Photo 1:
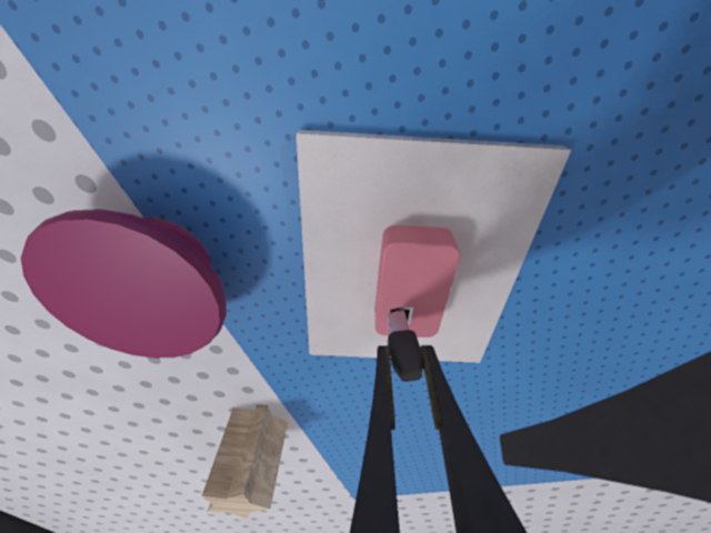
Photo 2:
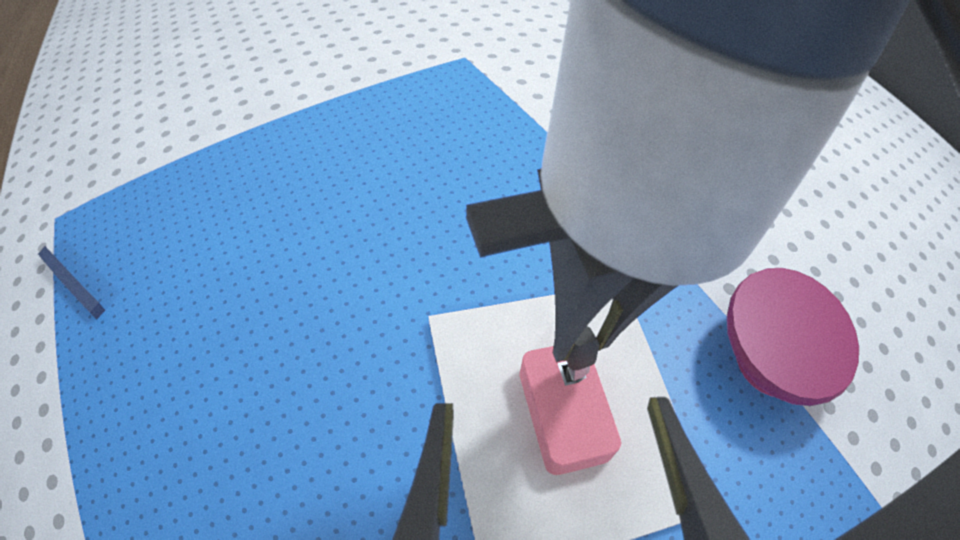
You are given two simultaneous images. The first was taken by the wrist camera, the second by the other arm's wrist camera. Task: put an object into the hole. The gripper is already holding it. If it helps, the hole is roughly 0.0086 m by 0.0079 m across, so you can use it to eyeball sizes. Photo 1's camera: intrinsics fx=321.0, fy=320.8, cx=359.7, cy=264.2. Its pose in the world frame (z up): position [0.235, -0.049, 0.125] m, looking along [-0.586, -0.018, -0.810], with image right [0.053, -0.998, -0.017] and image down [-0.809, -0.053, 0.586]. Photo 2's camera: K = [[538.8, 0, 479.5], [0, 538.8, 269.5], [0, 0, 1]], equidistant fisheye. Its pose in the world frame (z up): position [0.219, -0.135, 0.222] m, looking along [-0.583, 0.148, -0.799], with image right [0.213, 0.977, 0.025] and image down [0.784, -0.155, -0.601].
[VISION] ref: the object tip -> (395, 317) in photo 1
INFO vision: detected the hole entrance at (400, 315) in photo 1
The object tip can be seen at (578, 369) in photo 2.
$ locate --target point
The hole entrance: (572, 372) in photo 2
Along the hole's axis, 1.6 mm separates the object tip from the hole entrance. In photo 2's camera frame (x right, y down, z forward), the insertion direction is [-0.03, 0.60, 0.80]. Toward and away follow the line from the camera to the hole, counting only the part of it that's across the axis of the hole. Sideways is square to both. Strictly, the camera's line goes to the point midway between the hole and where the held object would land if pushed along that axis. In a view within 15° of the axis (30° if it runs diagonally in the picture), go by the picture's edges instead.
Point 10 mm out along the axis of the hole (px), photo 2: (576, 361)
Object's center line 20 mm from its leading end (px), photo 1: (405, 353)
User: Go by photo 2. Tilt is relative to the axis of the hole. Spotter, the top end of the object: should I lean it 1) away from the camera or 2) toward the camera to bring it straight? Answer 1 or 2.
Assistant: 1
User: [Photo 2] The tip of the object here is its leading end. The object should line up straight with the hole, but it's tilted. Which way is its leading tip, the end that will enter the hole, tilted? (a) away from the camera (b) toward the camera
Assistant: a
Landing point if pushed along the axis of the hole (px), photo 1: (395, 315)
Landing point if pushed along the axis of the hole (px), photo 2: (578, 371)
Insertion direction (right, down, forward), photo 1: [0.02, -0.59, 0.81]
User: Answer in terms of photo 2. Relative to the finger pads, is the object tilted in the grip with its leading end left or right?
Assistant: Right
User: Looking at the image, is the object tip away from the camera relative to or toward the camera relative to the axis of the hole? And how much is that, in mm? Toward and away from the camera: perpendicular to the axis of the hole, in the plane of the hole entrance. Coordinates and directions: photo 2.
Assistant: 1 mm away
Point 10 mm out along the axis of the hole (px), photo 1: (402, 332)
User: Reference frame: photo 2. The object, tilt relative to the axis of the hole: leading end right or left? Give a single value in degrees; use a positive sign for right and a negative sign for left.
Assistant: 6
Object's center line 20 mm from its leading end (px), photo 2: (581, 348)
